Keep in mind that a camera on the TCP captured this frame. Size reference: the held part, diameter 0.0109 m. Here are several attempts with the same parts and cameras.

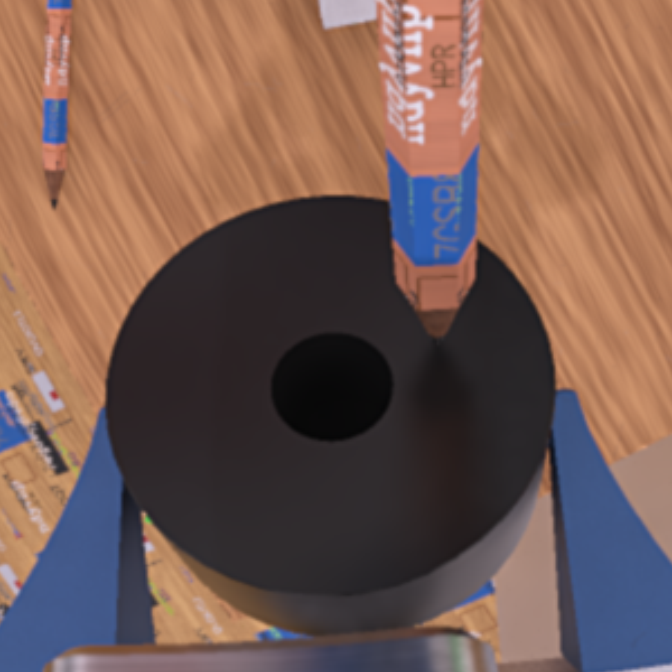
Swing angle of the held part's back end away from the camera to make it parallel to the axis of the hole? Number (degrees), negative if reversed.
-1
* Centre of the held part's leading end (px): (437, 341)

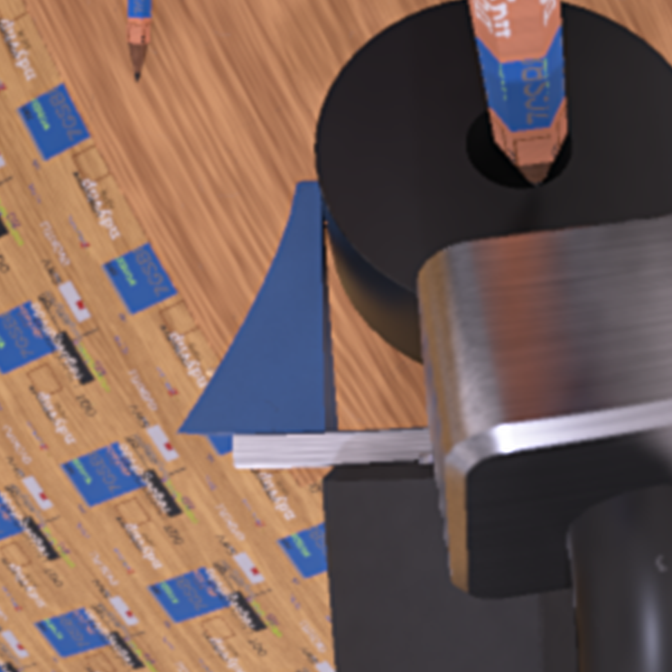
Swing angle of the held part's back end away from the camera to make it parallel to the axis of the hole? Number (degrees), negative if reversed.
9
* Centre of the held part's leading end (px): (536, 184)

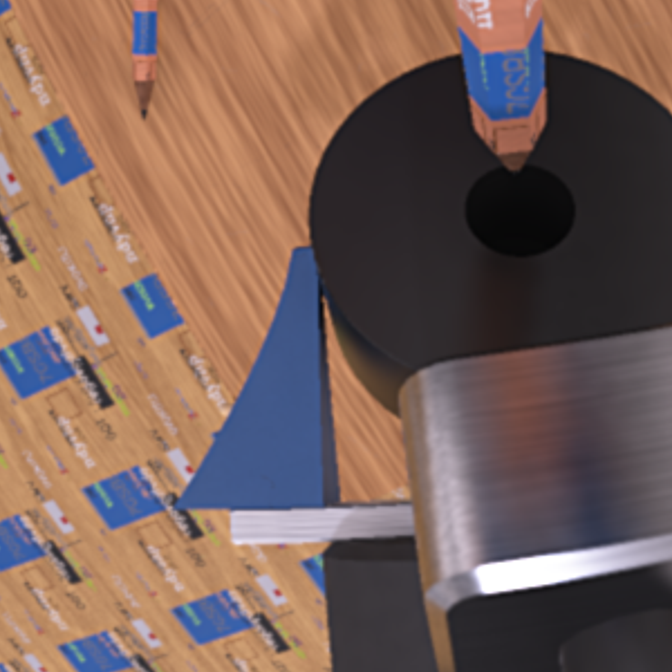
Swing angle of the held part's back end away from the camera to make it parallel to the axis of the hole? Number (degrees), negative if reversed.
11
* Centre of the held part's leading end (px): (515, 172)

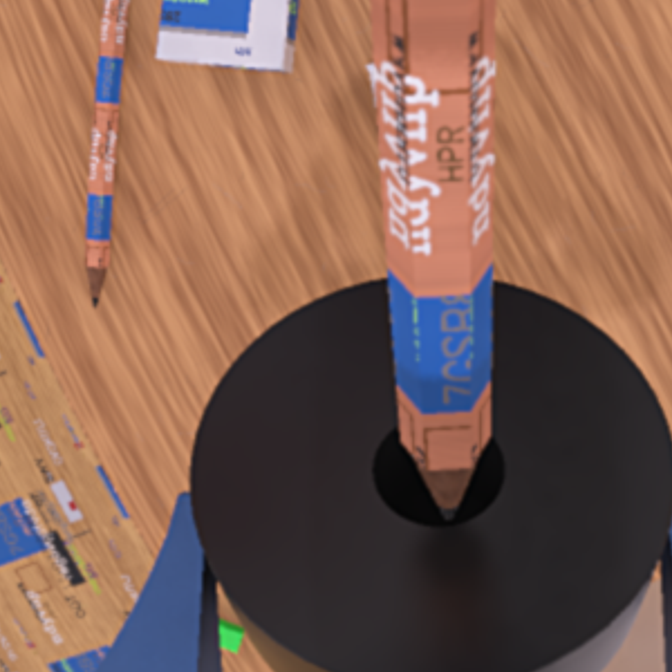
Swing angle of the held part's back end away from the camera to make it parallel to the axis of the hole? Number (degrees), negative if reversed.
-8
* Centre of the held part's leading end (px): (448, 516)
